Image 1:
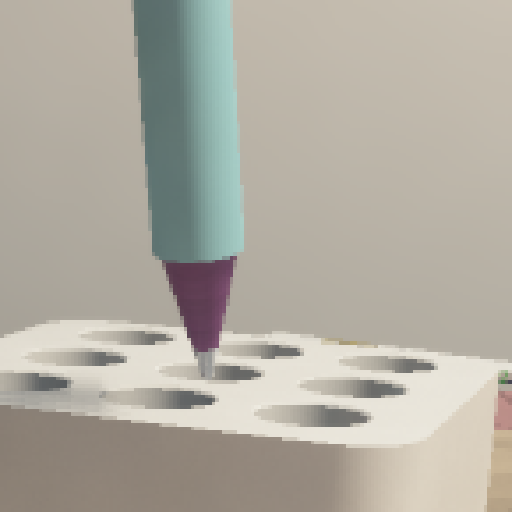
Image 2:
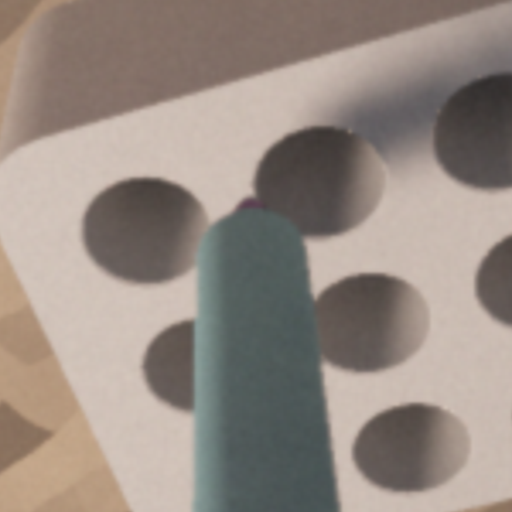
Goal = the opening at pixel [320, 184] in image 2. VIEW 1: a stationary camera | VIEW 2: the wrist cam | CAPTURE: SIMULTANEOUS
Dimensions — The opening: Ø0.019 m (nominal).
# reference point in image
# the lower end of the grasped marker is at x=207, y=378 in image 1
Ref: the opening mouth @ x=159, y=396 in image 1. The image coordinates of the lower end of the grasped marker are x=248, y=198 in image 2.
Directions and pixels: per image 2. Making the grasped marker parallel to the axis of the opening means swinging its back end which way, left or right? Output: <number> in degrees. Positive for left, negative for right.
1
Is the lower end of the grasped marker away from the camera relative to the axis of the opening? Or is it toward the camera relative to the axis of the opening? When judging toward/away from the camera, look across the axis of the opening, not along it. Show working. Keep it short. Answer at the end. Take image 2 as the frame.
Image 2: leading end at x=248, y=198, opening at x=320, y=184
Image 1: leading end at x=207, y=378, opening at x=159, y=396
Let g be the gap along the axis, d the offset away from image 2's camera, and s the offset to the right in image 2
s ≈ -10.3 mm
In image 2 it looks 0.9 mm out along the axis: 0.53 g + 0.85 d + 0.03 s = 0.9
In image 1 it looks 3.2 mm out along the axis: 0.98 g + 0.16 d + 0.11 s = 3.2
Solving: g = 4.7 mm, d = -1.5 mm
Answer: toward
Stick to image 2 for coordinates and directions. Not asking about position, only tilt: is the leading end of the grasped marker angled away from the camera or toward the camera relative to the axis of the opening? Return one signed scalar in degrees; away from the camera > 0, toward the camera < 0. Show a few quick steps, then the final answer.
If it were straight, the grasped marker would be seen about 32° from end-on
It's seen about 22° from end-on
Its back end leans 32 - 22 = 10° toward the camera, so its leading end points away from the camera
Answer: 10
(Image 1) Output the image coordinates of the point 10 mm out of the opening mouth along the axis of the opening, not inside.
x=161, y=336
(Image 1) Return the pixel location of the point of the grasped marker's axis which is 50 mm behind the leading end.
x=185, y=59
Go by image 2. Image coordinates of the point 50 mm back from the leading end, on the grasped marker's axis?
x=258, y=362
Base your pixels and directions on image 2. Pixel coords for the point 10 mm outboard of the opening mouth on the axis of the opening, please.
x=324, y=222
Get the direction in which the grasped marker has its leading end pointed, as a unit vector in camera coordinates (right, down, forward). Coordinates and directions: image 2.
[0.00, -0.41, 0.91]
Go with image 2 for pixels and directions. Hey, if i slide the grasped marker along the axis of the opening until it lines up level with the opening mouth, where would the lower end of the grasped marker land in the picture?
x=248, y=181
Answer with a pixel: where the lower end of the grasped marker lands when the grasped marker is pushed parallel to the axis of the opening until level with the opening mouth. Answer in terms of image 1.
x=206, y=406
